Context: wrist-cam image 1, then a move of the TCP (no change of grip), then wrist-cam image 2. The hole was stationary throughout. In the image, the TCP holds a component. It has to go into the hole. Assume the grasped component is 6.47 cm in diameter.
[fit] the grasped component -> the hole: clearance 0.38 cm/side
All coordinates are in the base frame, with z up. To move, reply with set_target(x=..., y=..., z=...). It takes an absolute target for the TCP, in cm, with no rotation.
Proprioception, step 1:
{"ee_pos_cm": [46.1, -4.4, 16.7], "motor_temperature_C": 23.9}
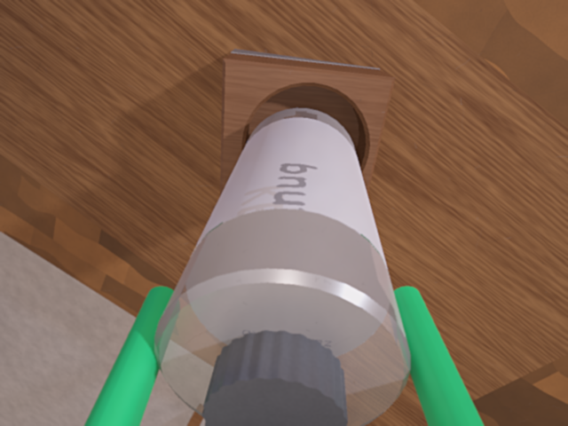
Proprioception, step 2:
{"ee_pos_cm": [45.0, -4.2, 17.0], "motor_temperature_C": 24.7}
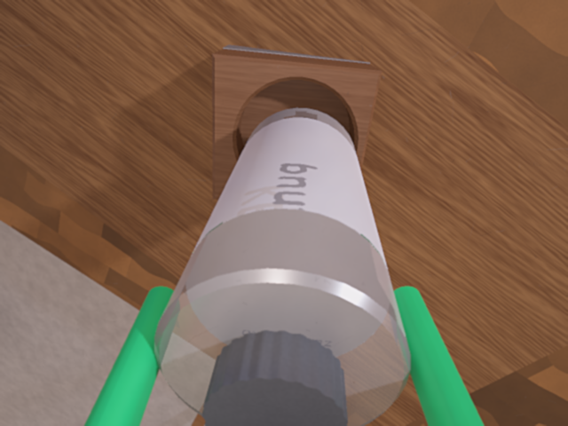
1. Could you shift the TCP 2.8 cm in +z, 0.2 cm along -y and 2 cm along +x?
set_target(x=47.0, y=-4.4, z=19.8)
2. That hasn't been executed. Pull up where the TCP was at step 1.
[46.1, -4.4, 16.7]
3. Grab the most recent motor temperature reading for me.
24.7 C
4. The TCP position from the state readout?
[45.0, -4.2, 17.0]
